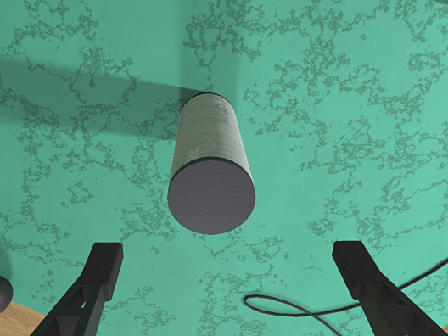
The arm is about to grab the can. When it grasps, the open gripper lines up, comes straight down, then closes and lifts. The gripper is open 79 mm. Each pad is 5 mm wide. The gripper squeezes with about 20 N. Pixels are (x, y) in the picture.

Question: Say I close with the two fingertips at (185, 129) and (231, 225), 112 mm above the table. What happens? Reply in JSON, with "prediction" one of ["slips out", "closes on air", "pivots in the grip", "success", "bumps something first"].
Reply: {"prediction": "success"}
